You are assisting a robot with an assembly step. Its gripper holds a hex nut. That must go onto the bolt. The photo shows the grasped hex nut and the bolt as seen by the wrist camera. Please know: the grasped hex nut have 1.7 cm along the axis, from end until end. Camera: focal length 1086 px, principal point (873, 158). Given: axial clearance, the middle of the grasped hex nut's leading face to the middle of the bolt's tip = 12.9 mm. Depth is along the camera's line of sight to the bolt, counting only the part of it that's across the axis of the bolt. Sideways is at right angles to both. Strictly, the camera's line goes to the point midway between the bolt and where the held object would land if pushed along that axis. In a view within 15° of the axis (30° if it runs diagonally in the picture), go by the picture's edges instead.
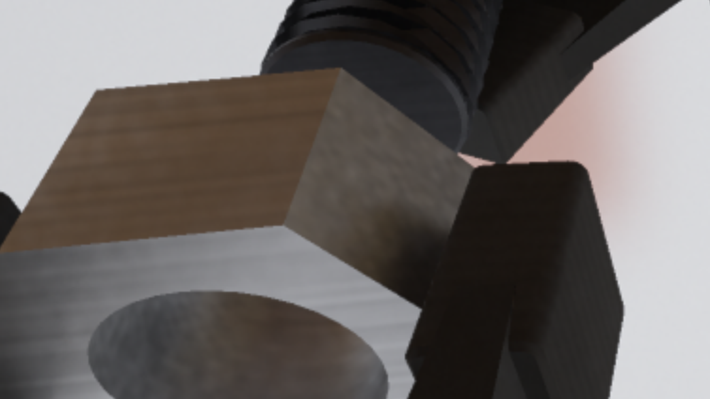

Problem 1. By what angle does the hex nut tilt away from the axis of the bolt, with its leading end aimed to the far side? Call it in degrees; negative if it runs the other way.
-1

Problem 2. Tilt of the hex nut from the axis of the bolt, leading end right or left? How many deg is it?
left, 1 degree

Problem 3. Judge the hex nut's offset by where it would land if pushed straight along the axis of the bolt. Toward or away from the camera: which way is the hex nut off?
Away from the camera

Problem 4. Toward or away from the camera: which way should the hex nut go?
Toward the camera

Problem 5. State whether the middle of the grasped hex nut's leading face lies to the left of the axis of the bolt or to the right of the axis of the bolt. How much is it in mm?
left, 1.9 mm

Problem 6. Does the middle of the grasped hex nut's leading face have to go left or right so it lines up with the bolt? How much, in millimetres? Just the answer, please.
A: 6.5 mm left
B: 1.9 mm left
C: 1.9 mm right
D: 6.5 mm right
C
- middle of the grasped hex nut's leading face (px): (301, 214)
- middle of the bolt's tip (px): (363, 115)
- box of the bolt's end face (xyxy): [260, 40, 460, 183]
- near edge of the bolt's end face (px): (389, 48)
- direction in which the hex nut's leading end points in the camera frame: [-0.11, -0.70, 0.71]
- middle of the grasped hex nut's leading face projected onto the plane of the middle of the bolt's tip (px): (338, 119)
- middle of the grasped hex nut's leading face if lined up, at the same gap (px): (328, 210)
